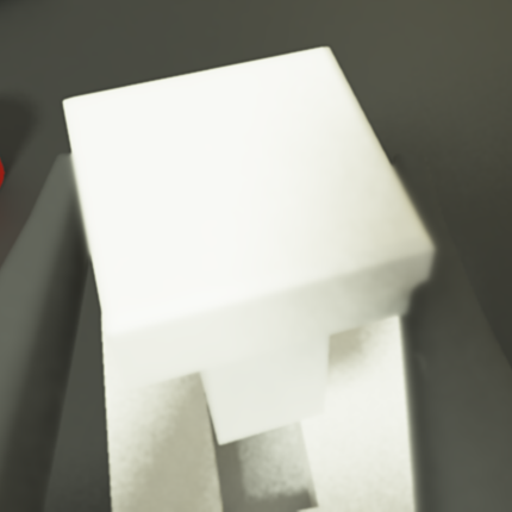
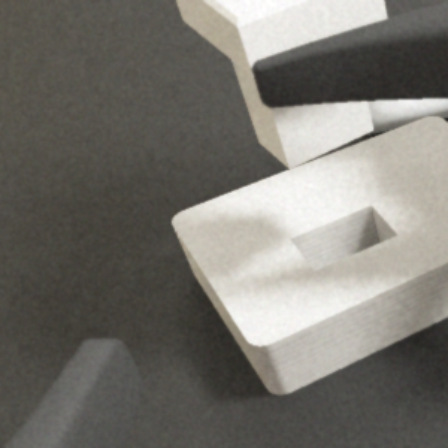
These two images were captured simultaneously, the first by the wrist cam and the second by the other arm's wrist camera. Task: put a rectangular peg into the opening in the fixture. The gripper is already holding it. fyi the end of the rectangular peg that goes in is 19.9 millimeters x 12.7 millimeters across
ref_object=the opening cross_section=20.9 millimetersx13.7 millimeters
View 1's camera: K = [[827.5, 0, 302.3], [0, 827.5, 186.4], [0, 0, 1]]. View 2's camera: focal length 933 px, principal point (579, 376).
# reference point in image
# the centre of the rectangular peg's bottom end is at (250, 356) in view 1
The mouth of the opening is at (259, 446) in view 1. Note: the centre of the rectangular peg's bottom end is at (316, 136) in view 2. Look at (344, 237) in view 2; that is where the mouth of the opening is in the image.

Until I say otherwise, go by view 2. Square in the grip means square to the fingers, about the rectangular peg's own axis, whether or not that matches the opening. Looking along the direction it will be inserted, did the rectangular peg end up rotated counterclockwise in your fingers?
Yes
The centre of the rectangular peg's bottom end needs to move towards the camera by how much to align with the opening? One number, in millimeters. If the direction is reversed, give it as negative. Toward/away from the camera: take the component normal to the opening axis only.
-0.1
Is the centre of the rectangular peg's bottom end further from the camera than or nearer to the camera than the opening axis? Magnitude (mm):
0.1 mm nearer
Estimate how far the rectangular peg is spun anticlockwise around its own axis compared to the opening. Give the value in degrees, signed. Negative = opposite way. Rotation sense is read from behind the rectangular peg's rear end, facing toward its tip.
6
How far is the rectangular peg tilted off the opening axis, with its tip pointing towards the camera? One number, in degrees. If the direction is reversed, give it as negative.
0
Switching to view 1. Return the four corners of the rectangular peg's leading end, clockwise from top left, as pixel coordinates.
(182, 304), (276, 279), (324, 413), (219, 444)
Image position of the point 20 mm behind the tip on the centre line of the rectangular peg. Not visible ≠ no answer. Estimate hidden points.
(242, 262)
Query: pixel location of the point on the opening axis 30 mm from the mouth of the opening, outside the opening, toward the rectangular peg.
(250, 345)
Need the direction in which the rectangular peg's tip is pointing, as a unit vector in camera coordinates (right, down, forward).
[-0.01, 0.65, 0.76]
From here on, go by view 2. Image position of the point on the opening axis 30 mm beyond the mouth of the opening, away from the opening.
(313, 124)
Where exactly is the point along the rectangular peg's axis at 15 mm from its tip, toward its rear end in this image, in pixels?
(298, 70)
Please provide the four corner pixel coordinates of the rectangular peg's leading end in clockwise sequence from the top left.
(259, 142), (341, 105), (373, 130), (289, 169)
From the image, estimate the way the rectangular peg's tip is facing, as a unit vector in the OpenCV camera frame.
[0.03, 0.66, 0.75]
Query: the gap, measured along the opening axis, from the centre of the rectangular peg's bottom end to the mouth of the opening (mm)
27.3
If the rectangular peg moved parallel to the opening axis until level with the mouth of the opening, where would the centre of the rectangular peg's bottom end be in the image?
(343, 237)
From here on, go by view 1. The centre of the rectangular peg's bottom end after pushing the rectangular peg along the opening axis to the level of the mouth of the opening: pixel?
(258, 446)
